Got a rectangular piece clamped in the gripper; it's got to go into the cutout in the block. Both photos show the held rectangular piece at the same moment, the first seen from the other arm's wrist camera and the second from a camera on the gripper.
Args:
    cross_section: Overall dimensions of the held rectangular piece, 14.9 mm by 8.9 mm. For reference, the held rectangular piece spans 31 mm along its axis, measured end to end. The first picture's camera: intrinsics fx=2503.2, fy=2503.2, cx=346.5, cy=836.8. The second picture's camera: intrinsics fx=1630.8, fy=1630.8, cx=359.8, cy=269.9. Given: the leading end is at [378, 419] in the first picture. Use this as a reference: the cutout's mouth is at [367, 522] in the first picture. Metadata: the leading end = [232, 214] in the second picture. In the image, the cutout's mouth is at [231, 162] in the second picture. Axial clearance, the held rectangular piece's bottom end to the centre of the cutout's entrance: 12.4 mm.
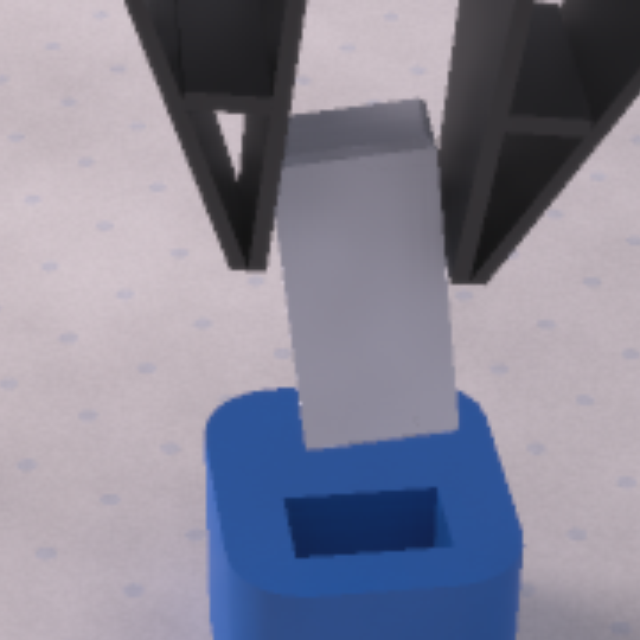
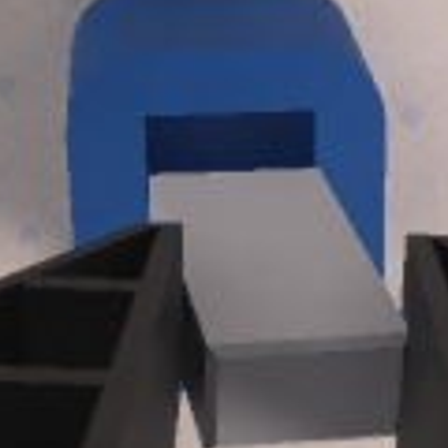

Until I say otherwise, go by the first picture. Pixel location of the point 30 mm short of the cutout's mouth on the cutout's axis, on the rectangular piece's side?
[375, 262]
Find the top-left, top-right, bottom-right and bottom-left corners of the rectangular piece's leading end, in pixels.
[307, 408], [442, 389], [451, 431], [313, 450]
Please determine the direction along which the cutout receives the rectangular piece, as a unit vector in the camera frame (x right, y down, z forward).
[-0.02, 0.72, 0.70]
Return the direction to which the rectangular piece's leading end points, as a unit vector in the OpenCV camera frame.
[0.10, 0.73, 0.68]
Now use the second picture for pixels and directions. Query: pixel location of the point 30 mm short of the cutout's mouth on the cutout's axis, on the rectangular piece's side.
[257, 302]
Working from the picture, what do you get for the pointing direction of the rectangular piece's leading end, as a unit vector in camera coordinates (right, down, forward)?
[-0.25, -0.45, 0.86]
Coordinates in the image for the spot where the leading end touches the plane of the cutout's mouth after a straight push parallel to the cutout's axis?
[223, 162]
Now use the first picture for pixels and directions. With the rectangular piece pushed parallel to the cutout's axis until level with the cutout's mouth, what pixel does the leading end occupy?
[375, 521]
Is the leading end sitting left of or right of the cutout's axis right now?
right
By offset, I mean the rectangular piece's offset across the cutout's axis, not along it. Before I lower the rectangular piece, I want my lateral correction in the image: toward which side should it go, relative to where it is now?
The left.
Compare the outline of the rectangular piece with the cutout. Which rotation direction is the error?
Clockwise
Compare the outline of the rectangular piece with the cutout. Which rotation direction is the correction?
Counterclockwise
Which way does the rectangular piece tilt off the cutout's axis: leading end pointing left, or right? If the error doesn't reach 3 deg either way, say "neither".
right
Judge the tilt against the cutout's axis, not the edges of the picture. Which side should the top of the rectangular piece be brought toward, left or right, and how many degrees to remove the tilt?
Right, 7°
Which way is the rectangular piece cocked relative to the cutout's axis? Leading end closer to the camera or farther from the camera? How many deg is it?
closer, 1 deg
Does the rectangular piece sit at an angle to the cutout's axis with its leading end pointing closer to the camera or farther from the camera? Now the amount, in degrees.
closer, 1 deg
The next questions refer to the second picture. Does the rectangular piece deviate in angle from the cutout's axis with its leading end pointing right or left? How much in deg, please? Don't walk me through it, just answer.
left, 6 deg
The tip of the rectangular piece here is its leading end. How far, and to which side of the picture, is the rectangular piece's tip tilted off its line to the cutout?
6° to the left
